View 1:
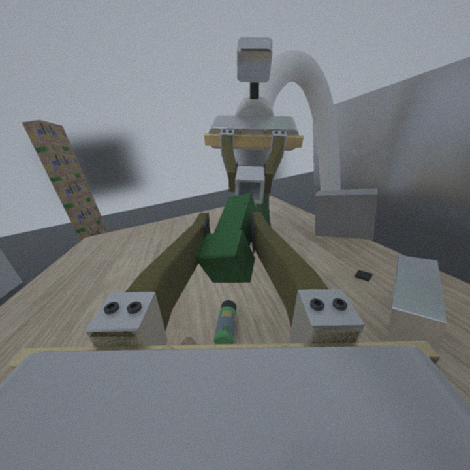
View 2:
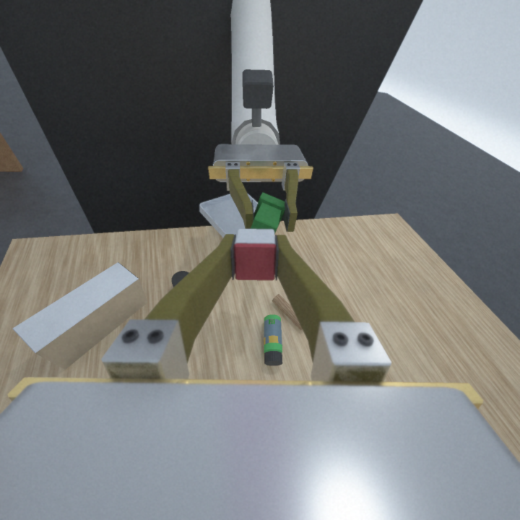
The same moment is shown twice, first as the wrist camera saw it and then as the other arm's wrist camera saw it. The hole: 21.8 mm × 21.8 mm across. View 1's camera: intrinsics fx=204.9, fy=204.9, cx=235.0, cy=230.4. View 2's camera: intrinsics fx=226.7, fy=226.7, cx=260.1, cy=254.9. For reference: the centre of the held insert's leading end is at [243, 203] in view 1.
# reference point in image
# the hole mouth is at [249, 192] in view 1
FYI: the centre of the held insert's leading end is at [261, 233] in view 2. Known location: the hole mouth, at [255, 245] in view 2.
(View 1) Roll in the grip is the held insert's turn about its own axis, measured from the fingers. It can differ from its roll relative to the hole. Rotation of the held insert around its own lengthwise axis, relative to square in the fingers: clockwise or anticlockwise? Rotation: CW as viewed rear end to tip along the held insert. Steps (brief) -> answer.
Across its tip, its midline runs from [234, 205] to [253, 202]
Square in the fingers, that would run from [233, 202] to [254, 205]
So it's rolled about 20° anticlockwise
Final answer: Anticlockwise
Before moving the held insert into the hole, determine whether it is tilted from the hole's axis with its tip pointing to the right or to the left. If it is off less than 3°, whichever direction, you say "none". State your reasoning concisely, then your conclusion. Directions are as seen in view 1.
Tip at [243, 203]
50 mm back along its center line: [230, 244]
If it were straight, that would be at [239, 246]
The difference has a component of 9.0 px to the left
At about 1.37 px/mm, that's 9.0 / 1.37 = 6.6 mm
Its rear end leans asin(6.6 / 50) = 8° that way, so its tip points to the right
Final answer: Right
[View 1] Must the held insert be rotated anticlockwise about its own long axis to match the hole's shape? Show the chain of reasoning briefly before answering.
Across its tip, its midline runs from [234, 205] to [253, 202]
Matched to the hole, that would run from [233, 202] to [254, 205]
So it's rolled about 20° anticlockwise
Final answer: No
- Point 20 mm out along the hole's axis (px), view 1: [248, 204]
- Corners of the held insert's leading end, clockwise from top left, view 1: [230, 197], [250, 193], [256, 210], [237, 213]
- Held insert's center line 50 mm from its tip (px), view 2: [268, 215]
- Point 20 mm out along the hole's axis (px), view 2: [256, 235]
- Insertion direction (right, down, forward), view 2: [-0.01, 0.46, -0.89]
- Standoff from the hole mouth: 20.9 mm
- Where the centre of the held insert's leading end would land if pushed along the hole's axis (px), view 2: [261, 244]
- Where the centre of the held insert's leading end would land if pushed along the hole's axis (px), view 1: [244, 190]
